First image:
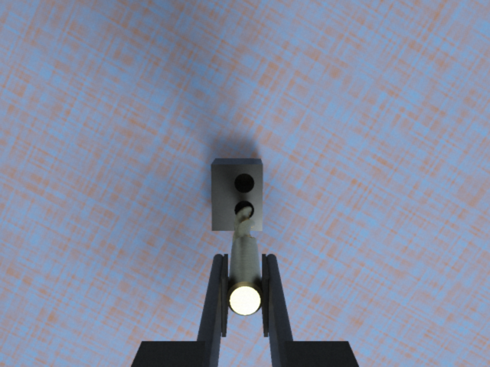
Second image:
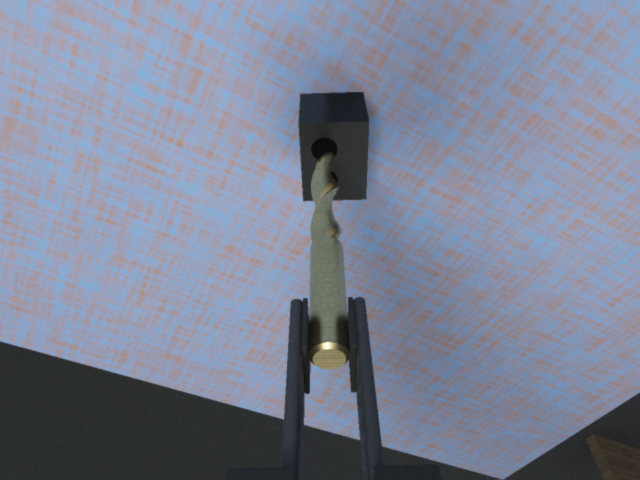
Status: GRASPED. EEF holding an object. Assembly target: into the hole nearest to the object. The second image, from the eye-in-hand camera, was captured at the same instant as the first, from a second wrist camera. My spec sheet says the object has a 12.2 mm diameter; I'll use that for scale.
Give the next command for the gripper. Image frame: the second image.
It's lined up and straight, so push it straight in.
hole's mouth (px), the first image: (244, 210)
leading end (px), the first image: (244, 214)
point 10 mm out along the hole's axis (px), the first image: (244, 214)
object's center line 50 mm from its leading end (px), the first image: (244, 239)
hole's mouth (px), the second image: (324, 149)
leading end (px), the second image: (324, 161)
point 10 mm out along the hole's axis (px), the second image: (324, 159)
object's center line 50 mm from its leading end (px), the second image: (326, 226)
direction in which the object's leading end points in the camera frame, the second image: [-0.01, -0.63, 0.78]
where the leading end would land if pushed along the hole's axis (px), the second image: (324, 149)
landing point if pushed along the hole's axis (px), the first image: (244, 210)
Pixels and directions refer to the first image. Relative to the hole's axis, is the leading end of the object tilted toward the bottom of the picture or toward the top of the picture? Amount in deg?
down, 0.4 degrees
